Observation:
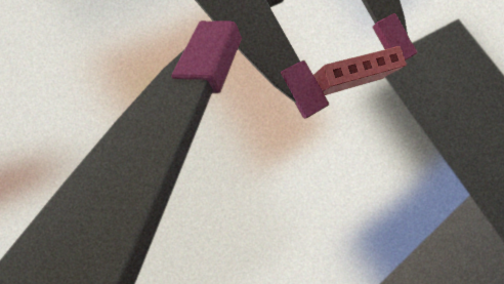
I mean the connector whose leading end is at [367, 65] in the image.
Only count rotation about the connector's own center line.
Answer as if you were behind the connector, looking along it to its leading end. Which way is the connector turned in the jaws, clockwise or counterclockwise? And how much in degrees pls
Counterclockwise, 13 degrees
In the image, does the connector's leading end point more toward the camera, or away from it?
Toward
